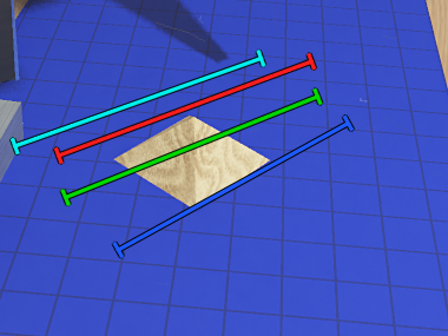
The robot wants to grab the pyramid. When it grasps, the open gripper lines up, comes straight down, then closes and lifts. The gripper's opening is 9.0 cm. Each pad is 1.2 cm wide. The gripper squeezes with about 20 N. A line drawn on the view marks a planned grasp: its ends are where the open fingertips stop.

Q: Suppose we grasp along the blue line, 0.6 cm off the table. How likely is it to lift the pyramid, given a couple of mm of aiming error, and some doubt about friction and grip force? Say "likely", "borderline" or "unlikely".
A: unlikely
